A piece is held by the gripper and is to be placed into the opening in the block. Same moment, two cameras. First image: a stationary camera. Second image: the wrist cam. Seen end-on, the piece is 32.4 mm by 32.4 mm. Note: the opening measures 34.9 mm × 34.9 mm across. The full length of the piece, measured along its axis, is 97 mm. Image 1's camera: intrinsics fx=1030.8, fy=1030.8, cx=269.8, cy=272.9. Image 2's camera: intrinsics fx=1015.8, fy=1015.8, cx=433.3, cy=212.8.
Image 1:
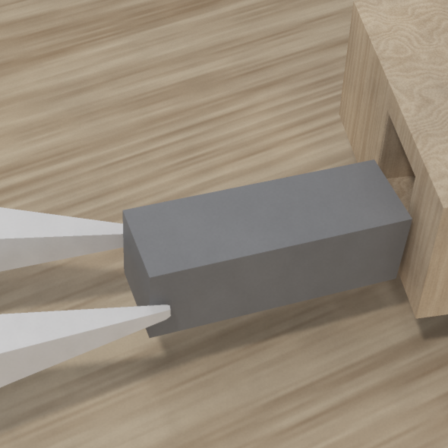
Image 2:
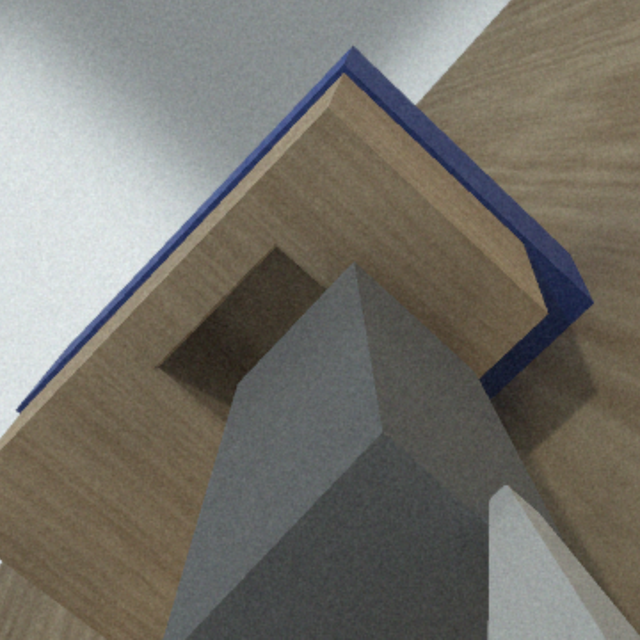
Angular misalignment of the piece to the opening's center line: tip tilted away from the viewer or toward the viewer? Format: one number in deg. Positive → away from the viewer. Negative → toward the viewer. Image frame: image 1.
8
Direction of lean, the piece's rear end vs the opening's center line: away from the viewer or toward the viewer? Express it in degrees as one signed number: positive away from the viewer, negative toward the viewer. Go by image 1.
-8
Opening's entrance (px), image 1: (394, 178)
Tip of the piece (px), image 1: (385, 219)
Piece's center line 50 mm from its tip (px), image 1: (261, 246)
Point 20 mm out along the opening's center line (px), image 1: (342, 184)
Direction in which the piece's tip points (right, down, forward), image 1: [0.93, -0.21, 0.30]
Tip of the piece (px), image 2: (357, 377)
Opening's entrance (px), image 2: (283, 366)
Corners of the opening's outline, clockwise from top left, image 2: (276, 247), (407, 363), (289, 477), (157, 368)
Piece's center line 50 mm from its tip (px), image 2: (368, 475)
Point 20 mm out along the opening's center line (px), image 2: (269, 412)
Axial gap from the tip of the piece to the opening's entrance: 4.8 mm
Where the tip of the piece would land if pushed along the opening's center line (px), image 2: (358, 367)
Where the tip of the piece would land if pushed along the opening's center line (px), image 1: (397, 218)
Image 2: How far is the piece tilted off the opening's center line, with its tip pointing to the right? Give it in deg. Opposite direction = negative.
-3
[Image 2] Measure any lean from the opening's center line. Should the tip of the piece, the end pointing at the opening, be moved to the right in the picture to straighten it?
Yes
